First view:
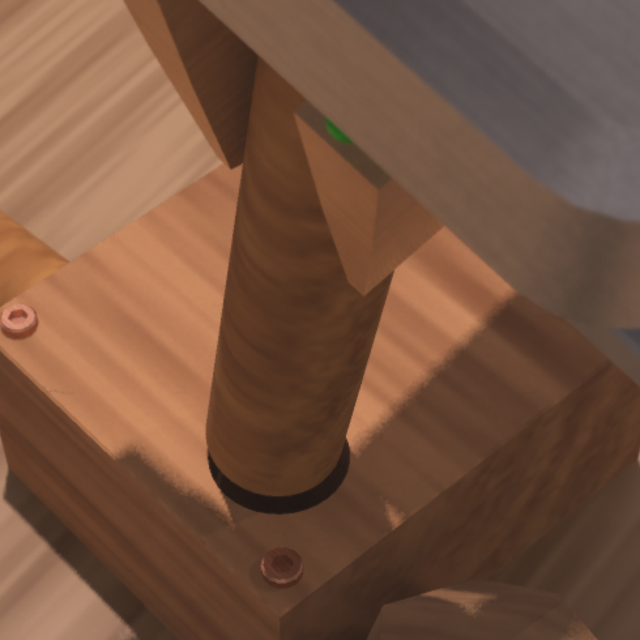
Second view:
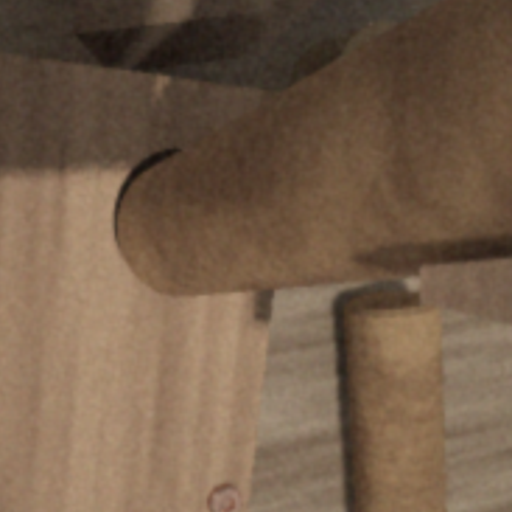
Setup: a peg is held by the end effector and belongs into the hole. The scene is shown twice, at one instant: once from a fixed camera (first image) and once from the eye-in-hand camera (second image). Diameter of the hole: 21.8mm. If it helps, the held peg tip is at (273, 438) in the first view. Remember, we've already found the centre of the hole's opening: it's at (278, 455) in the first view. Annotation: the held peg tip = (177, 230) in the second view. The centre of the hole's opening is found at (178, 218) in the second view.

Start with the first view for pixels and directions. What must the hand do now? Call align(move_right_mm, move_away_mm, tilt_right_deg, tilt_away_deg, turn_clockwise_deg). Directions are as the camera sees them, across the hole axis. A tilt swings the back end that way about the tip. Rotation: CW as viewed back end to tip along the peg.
align(0.8, -1.9, -7, 9, 0)
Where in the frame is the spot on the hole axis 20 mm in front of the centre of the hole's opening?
(276, 373)
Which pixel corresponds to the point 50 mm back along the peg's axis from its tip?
(313, 253)
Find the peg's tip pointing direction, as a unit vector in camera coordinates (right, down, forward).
[-0.07, 0.45, 0.89]
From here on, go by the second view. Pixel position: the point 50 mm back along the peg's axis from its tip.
(377, 167)
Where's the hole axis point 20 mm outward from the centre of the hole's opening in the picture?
(231, 226)
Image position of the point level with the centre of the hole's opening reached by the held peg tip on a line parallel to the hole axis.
(173, 229)
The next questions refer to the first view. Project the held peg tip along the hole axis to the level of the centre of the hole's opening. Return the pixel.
(273, 445)
